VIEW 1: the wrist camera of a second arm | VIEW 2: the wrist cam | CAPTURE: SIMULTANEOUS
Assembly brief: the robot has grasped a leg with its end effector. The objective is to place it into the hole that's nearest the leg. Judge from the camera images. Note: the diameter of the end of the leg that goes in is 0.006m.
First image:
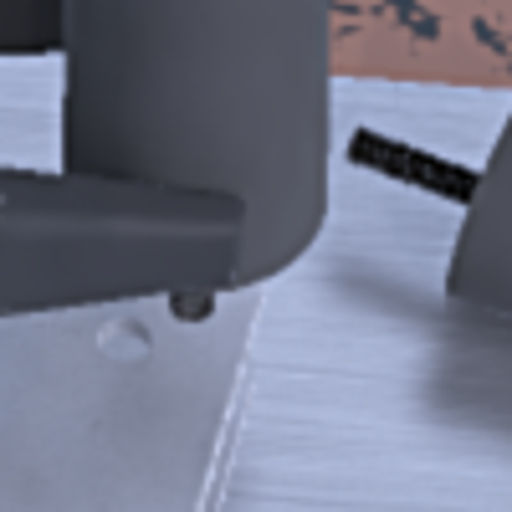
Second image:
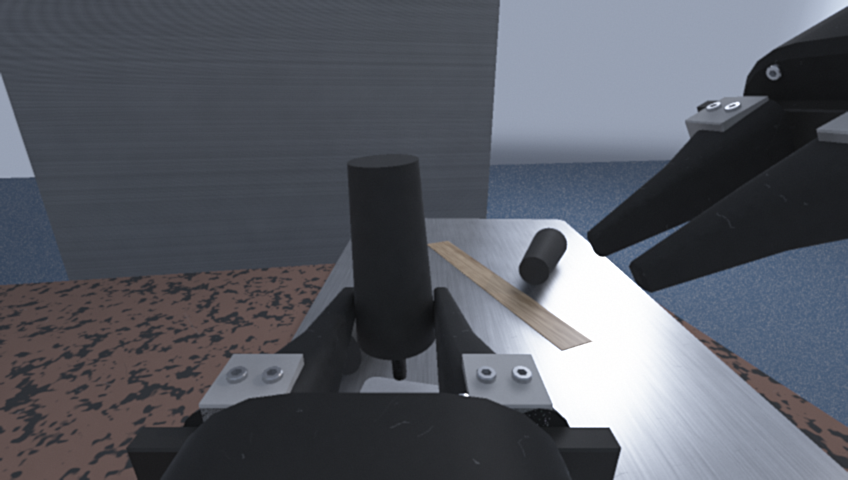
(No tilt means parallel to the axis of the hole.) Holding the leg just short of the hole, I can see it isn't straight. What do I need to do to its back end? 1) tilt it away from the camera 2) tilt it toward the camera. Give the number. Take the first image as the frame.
2

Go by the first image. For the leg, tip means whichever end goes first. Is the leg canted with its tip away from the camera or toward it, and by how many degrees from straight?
Tip toward the camera, 3°

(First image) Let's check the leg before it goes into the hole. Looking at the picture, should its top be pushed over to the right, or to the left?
Right

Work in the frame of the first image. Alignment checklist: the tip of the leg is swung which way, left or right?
right

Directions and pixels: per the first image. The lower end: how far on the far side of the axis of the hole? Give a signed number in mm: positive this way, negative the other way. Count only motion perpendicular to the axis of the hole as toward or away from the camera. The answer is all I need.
0.0
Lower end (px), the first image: [192, 306]
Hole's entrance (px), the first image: [125, 339]
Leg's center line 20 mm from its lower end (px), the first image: [194, 198]
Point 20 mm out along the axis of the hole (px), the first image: [127, 242]
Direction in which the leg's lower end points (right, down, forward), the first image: [0.03, 0.66, 0.75]
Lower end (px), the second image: [400, 376]
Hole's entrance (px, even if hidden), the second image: [399, 406]
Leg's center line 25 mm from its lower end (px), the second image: [396, 325]
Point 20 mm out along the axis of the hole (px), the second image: [398, 365]
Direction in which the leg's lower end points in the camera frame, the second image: [0.05, 0.93, 0.36]
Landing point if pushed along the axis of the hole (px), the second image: [400, 391]
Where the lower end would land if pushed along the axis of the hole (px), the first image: [189, 342]
